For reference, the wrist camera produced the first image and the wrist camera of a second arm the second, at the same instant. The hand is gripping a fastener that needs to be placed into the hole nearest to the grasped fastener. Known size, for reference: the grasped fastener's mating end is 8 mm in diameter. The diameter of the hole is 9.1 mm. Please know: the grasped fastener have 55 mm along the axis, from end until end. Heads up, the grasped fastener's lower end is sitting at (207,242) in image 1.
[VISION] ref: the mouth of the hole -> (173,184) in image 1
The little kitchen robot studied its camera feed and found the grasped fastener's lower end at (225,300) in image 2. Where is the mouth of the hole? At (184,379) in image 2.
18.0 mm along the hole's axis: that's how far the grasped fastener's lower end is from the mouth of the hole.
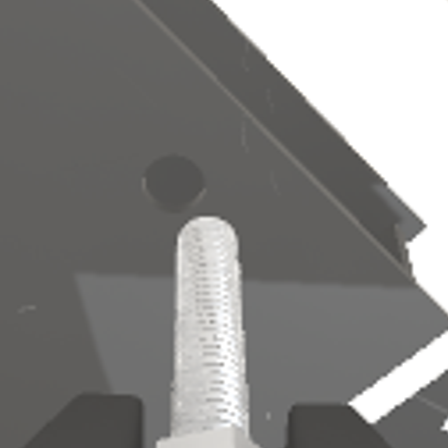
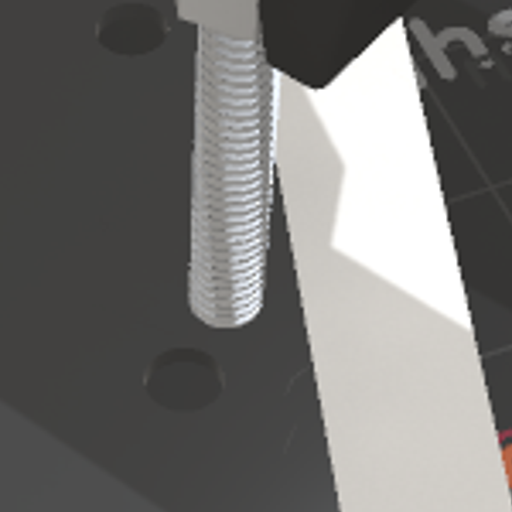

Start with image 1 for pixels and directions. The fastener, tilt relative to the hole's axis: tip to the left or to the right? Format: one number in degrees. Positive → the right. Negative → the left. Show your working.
Tip at (207,242)
30 mm back along its center line: (209,376)
If it were straight, that would be at (198,369)
The difference has a component of 11.9 px to the right
At about 9.28 px/mm, that's 11.9 / 9.28 = 1.3 mm
Its tail end leans asin(1.3 / 30) = 2° that way, so its tip points to the left
=> -2
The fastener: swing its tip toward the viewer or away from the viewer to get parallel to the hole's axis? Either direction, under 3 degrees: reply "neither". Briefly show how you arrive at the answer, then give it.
Tip at (207,242)
30 mm back along its center line: (209,376)
If it were straight, that would be at (198,369)
The difference has a component of 6.2 px away from the viewer
At about 7.74 px/mm, that's 6.2 / 7.74 = 0.8 mm
Its tail end leans asin(0.8 / 30) = 2° that way, so its tip points toward the viewer
=> neither
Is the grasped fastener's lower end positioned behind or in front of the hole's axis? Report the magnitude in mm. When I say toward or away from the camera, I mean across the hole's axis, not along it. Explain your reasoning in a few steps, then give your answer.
Image 1: tip at (207,242), hole at (173,184)
Image 2: tip at (225,300), hole at (184,379)
Let g be the gap along the axis, d the offset away from image 1's camera, and s the offset to the right in image 1
s ≈ 5.4 mm
In image 1 it looks 6.7 mm out along the axis: 0.42 g + 0.91 d - 0.04 s = 6.7
In image 2 it looks 8.4 mm out along the axis: 0.61 g - 0.58 d - 0.54 s = 8.4
Solving: g = 17.9 mm, d = -0.7 mm
=> 0.7 mm in front
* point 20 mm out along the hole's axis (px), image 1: (164,249)
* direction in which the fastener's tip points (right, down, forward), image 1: [-0.01, -0.54, 0.84]
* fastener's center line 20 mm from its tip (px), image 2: (232,178)
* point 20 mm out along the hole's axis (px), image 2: (185,264)
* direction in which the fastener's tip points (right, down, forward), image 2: [0.02, 0.47, 0.88]
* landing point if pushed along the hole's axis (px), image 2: (222,402)
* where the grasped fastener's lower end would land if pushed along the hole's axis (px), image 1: (211,184)
